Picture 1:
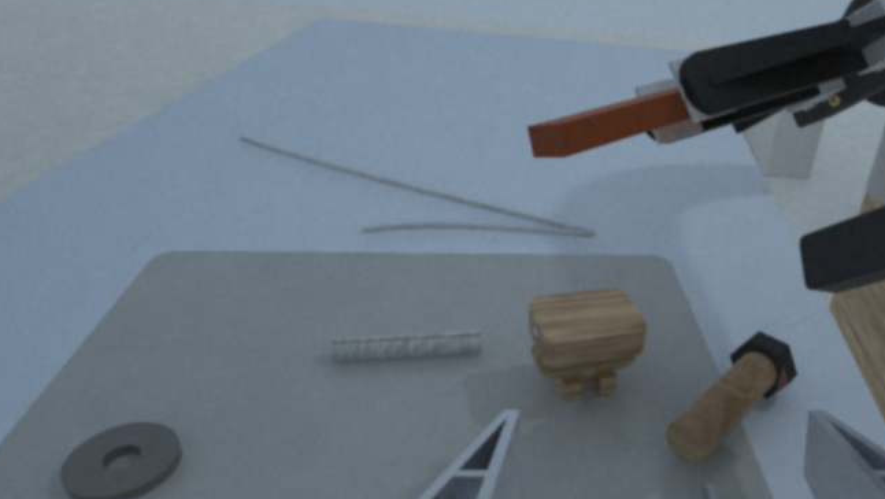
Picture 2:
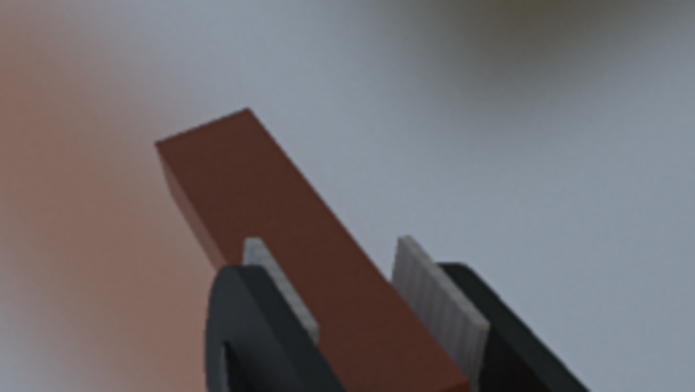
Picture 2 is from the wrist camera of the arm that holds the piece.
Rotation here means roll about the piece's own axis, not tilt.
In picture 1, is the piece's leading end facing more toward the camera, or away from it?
toward
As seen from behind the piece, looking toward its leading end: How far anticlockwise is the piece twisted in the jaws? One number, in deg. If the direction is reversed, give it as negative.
22
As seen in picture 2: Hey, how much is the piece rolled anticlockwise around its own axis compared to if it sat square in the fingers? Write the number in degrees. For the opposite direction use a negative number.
22
